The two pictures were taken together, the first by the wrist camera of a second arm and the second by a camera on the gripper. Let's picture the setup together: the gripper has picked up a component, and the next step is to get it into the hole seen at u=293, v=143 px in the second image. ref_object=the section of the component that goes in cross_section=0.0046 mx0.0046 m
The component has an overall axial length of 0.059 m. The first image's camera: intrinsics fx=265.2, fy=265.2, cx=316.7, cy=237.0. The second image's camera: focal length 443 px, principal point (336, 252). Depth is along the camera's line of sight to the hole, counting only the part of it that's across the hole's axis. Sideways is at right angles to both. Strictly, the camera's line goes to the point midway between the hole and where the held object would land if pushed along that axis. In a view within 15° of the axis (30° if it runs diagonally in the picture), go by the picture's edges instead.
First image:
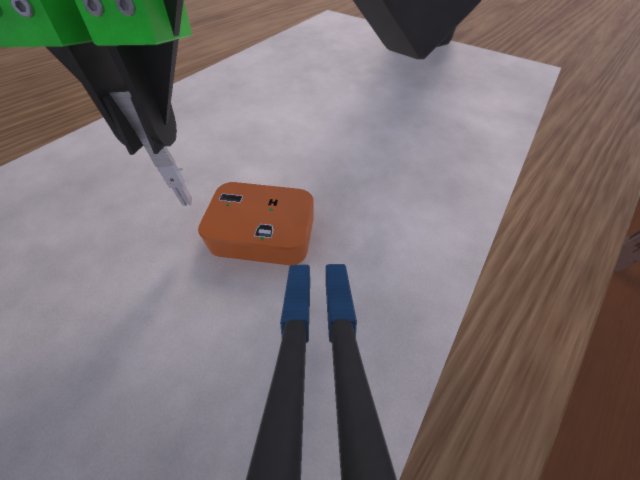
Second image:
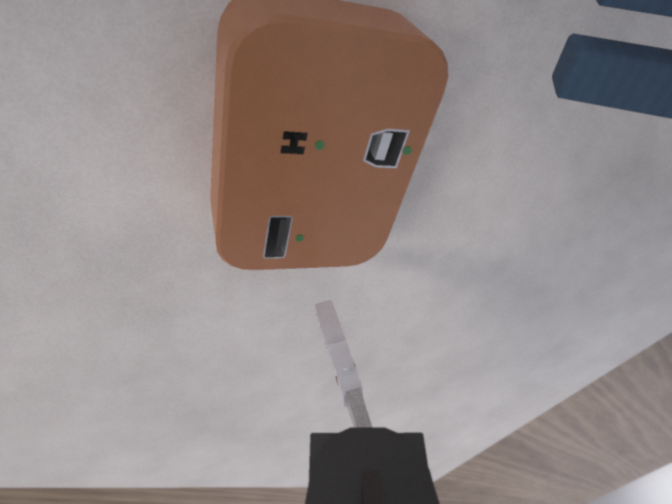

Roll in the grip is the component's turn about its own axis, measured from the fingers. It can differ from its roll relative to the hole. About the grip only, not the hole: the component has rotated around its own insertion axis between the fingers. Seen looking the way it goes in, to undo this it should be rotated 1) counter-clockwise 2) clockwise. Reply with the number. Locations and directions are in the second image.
2

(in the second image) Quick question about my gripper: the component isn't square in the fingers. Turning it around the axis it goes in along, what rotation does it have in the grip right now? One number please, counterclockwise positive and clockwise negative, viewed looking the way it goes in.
5°

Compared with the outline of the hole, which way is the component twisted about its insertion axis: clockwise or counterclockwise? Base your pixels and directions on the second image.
It's twisted counterclockwise.

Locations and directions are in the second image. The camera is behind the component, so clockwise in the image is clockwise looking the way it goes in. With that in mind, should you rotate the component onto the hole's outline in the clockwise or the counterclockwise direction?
Rotate it in the clockwise direction.

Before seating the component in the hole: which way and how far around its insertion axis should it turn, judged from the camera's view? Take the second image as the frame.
clockwise 17°

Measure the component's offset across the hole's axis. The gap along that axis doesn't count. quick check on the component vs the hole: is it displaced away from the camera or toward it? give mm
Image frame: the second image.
away from the camera, 43.5 mm

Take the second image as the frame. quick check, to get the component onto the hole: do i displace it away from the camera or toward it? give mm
toward the camera, 43.5 mm

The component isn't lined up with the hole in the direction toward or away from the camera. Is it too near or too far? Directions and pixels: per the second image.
Too far
